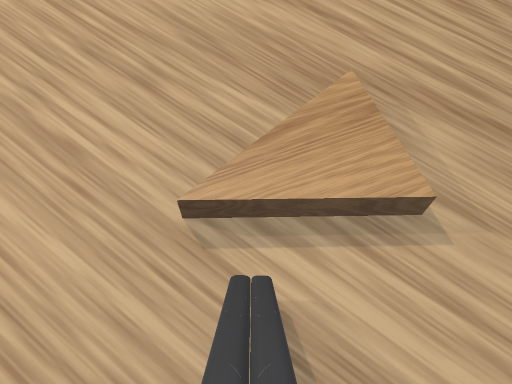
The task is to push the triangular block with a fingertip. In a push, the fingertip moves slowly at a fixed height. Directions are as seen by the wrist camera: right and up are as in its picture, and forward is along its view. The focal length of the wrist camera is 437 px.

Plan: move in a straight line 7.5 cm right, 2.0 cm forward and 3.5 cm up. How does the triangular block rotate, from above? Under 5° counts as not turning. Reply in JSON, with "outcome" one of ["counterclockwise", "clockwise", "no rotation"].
{"outcome": "counterclockwise"}

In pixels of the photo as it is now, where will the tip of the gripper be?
(457, 180)

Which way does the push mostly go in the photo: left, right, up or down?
right

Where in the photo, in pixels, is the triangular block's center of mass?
(321, 161)
